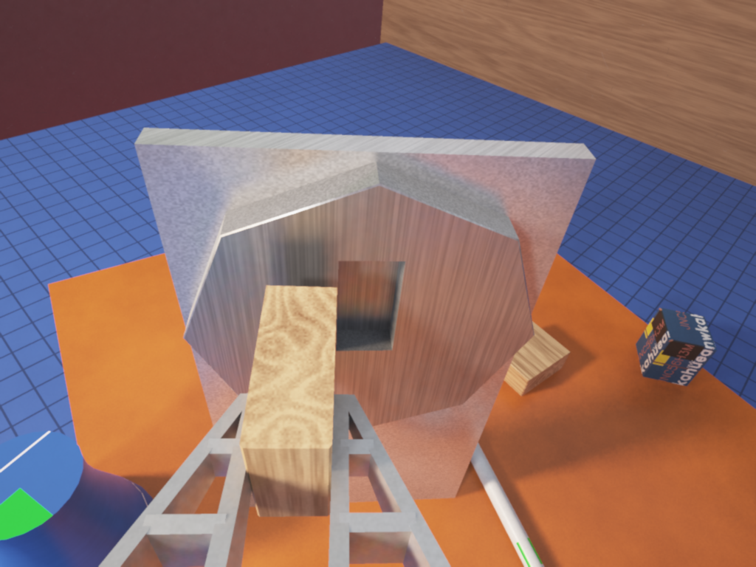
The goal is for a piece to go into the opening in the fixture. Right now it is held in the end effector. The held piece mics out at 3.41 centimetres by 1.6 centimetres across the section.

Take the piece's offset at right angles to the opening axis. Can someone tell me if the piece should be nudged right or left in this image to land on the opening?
It should be nudged right.
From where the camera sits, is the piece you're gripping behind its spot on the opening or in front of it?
In front
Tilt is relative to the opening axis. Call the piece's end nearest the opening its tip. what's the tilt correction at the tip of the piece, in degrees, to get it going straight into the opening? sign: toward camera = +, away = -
-3°
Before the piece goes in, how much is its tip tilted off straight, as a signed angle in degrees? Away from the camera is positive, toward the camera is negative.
-3°
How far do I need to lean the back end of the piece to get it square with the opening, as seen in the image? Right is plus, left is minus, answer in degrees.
2°
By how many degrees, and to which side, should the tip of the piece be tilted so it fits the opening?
2° to the left
